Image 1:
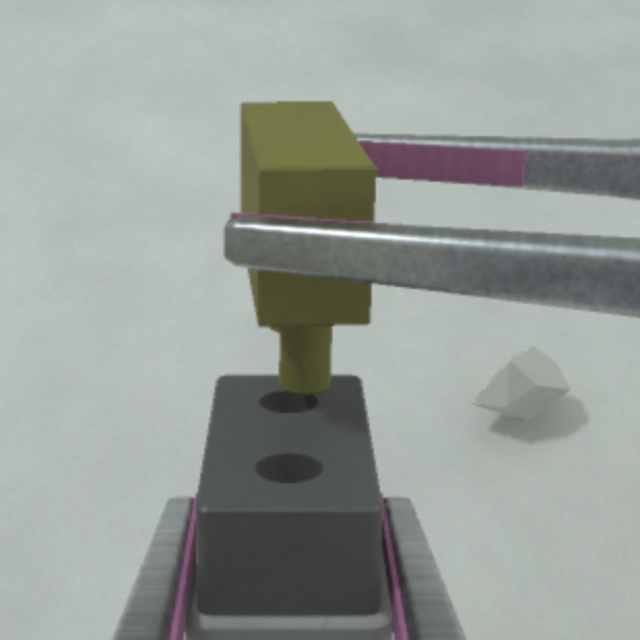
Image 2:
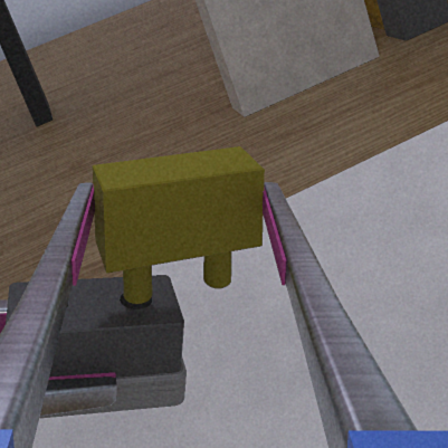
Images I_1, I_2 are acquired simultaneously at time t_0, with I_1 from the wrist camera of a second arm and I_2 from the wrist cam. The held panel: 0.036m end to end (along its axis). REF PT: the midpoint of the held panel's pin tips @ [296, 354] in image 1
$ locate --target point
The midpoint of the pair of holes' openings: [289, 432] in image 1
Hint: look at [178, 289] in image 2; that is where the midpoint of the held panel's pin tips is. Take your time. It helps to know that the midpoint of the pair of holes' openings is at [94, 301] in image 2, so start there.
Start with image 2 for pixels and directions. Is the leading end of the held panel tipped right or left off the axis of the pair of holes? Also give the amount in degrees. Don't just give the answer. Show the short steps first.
Leading end at [178, 289]
30 mm back along its center line: [177, 187]
If it were straight, that would be at [185, 185]
The difference has a component of 8.0 px left
At about 3.84 px/mm, that's 8.0 / 3.84 = 2.1 mm
Its back end leans asin(2.1 / 30) = 4° that way, so its leading end points right
Answer: 4° right

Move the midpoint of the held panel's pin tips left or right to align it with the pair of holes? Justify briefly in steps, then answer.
Leading end at [178, 289], pair of holes at [94, 301]
Gap along the axis ≈ 3.2 mm
Pushed straight in, it lands at [177, 299]
Its miss has a component of 83.2 px right
Scale that way ≈ 3.72 px/mm
Offset = 83.2 / 3.72 = 22.4 mm
Answer: left

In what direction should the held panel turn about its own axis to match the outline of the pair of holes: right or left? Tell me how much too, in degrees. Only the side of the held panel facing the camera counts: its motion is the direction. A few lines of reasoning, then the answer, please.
Across its leading end, its midline runs from [124, 299] to [229, 279]
Matched to the pair of holes, that would run from [123, 295] to [231, 282]
So it's rolled about 6° right
Answer: 6° left

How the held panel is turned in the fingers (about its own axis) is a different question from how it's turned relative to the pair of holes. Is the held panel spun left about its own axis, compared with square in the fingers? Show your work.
Across its leading end, its midline runs from [124, 299] to [229, 279]
Square in the fingers, that would run from [123, 289] to [233, 288]
So it's rolled about 17° right
Answer: no

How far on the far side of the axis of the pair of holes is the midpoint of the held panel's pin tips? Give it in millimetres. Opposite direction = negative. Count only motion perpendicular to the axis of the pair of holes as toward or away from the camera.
+2.6

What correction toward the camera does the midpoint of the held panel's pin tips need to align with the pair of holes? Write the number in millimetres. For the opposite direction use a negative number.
+2.6
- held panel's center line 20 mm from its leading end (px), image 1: [299, 233]
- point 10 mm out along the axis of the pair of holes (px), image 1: [289, 364]
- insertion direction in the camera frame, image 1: [0.00, 0.97, 0.25]
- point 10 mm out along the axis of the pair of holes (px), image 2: [95, 267]
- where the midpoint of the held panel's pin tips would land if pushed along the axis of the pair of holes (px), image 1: [296, 374]
